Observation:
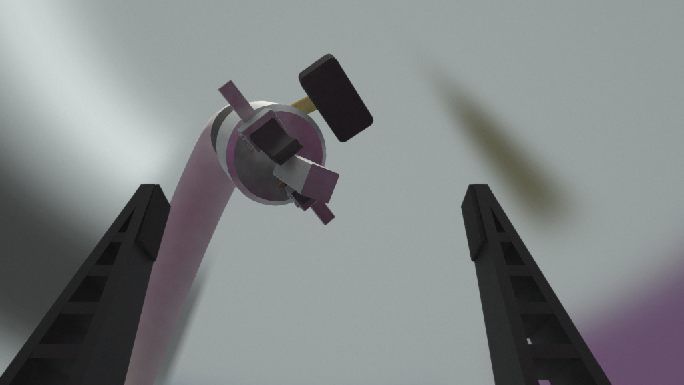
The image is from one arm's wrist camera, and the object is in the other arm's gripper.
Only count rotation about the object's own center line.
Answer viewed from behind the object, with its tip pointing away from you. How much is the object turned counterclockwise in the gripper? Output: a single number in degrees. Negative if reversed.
-31

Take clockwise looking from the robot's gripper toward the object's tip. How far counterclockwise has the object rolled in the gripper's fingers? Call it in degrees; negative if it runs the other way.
-31
